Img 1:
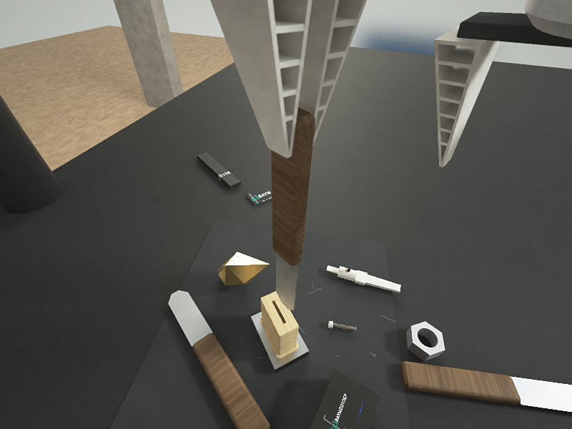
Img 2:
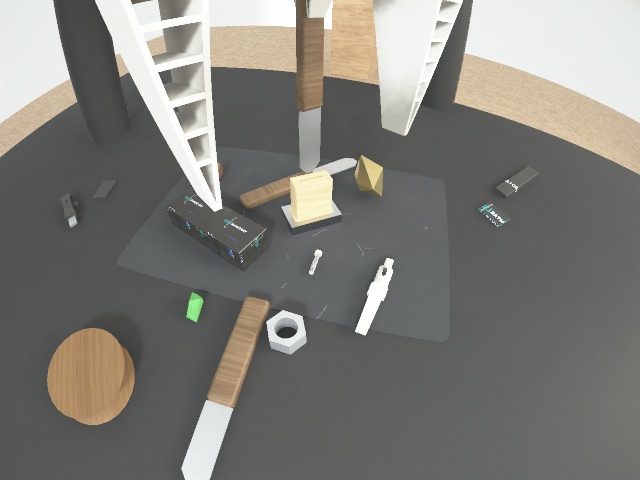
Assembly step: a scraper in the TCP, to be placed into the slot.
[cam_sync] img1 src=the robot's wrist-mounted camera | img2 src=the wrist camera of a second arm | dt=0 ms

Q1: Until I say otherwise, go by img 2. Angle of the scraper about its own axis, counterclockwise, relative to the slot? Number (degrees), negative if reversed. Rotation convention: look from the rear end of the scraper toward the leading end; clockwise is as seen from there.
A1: +13.2

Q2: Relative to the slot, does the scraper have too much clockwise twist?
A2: No.

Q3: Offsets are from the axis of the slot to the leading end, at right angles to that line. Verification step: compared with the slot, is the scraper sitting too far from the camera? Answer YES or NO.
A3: NO

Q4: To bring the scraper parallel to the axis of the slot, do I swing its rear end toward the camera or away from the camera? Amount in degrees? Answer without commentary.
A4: 0.0 deg

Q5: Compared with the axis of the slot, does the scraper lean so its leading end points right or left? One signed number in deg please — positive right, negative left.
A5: 0.0

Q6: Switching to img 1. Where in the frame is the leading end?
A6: [284, 305]

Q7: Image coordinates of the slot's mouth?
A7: [278, 311]

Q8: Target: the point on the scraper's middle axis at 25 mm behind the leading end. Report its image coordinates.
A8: [285, 286]

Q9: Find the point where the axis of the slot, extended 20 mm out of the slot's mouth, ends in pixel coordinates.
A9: [279, 297]

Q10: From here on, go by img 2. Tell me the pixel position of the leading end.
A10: [309, 172]

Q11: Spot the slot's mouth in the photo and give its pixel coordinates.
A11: [311, 178]

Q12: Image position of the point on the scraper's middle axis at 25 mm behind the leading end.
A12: [309, 146]

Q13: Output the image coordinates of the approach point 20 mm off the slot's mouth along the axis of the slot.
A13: [311, 159]

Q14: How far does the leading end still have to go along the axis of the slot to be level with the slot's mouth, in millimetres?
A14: 10.2 mm

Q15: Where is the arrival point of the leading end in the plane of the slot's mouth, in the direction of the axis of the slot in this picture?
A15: [309, 181]

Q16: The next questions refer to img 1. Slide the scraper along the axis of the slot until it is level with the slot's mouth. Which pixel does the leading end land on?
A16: [284, 312]

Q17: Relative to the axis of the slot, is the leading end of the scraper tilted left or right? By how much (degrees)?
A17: 0.0 deg
